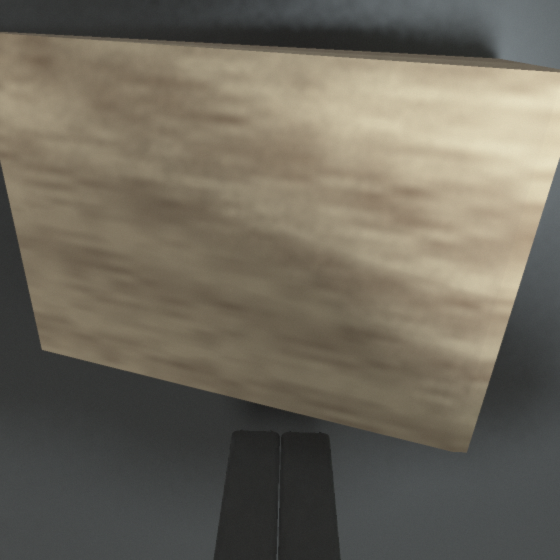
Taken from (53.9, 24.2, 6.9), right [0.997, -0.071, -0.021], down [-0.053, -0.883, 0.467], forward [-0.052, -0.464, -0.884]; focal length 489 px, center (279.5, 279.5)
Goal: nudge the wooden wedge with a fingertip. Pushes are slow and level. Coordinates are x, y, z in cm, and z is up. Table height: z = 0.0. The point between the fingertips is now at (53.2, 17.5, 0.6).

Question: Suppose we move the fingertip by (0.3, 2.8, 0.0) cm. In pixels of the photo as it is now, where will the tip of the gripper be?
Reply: (287, 316)

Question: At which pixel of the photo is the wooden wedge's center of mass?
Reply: (295, 242)

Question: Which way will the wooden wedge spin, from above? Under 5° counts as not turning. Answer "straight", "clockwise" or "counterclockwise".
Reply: straight

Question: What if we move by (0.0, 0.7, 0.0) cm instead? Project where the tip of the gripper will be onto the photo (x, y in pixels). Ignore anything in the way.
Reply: (277, 418)
